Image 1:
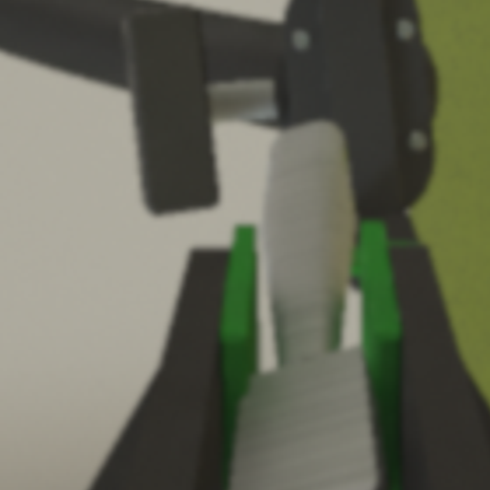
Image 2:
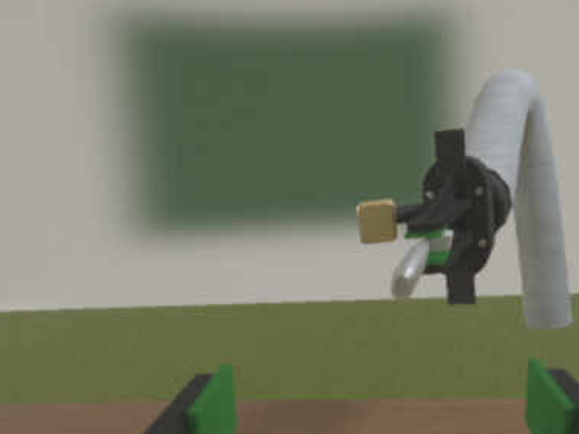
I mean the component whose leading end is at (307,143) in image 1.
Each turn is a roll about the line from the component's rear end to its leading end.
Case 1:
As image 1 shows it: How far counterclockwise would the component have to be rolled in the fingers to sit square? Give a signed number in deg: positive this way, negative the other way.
-15.7
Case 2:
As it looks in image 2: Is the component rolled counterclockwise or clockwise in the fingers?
clockwise
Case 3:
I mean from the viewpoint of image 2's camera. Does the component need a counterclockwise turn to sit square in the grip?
yes
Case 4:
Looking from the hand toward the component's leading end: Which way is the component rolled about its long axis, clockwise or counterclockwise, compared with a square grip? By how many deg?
counterclockwise, 15.7°
